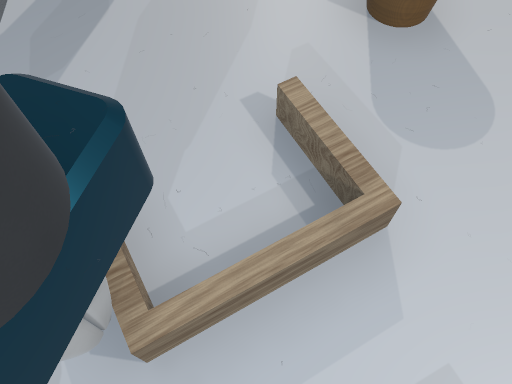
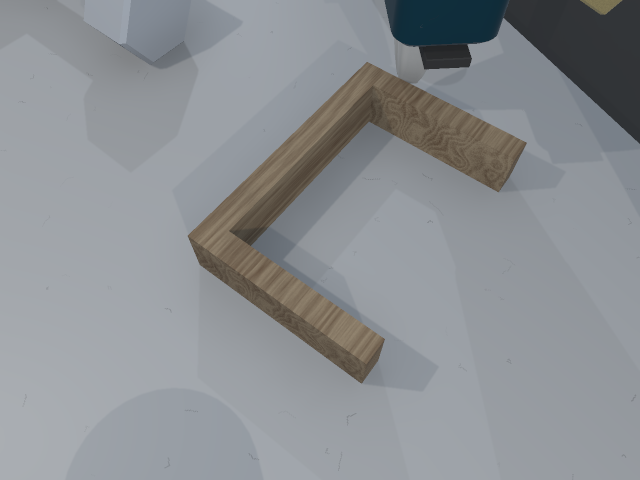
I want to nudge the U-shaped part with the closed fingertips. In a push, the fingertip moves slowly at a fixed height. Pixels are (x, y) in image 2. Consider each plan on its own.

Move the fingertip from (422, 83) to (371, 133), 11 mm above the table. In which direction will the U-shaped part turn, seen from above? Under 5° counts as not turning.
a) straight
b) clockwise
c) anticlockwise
a

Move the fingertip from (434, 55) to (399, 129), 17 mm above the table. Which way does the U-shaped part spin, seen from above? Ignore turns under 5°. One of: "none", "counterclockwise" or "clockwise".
none

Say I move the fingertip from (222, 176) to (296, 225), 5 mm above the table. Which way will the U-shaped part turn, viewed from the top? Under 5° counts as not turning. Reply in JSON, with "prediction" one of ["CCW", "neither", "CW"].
{"prediction": "CCW"}

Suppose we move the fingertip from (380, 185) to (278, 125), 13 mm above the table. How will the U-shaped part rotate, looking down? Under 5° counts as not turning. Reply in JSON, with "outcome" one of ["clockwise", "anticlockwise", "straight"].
{"outcome": "anticlockwise"}

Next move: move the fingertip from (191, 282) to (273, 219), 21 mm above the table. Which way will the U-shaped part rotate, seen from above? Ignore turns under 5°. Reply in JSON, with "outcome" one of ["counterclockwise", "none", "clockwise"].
{"outcome": "none"}

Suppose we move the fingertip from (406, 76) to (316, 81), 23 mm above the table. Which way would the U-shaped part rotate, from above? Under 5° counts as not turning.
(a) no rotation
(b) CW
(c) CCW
c
